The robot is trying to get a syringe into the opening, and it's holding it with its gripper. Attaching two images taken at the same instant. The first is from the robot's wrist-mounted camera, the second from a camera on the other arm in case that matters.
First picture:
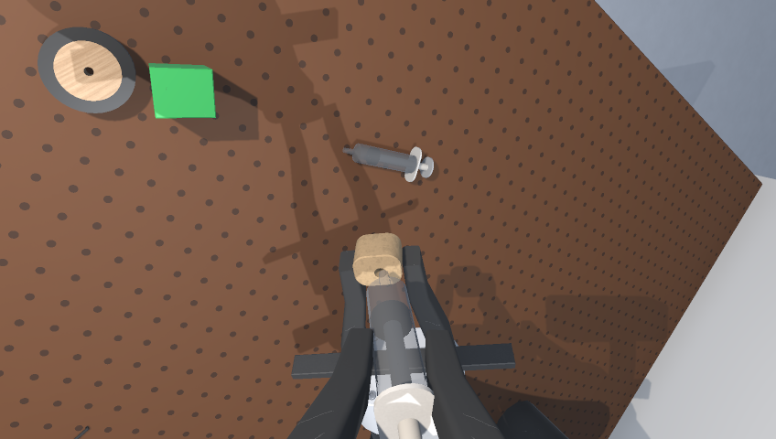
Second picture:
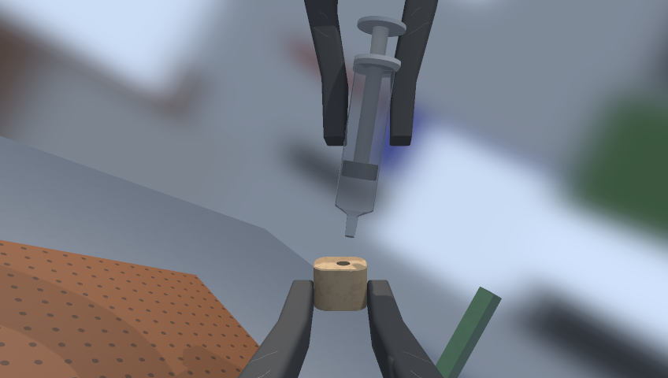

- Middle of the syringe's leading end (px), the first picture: (383, 273)
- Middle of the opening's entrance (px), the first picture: (380, 272)
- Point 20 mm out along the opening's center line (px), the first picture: (378, 306)
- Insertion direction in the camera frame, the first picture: [0.03, -0.56, 0.83]
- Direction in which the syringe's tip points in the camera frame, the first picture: [-0.11, -0.52, 0.85]
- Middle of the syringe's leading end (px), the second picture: (349, 236)
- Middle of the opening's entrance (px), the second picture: (343, 263)
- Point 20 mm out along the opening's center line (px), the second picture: (343, 212)
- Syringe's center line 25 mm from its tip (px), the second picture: (358, 175)
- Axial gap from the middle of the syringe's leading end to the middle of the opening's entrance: 8.8 mm
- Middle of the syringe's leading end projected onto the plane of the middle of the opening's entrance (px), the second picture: (349, 257)
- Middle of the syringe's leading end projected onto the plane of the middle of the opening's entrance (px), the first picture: (384, 259)

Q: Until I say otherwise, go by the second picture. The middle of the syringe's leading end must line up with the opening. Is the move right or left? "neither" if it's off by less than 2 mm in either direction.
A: Left

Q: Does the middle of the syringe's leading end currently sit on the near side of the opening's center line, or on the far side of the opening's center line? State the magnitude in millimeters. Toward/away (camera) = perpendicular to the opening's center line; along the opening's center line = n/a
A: Far side, 7.1 mm

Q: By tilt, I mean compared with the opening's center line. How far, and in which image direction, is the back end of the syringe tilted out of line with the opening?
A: 9° to the right

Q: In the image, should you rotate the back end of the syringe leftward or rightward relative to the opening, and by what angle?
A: Leftward, 9°

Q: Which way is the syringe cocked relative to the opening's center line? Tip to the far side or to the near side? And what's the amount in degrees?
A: Near side, 2 deg

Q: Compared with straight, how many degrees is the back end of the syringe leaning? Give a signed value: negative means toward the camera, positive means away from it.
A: +2°

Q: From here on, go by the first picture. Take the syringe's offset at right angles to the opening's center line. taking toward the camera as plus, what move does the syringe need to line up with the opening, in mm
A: -7.5 mm
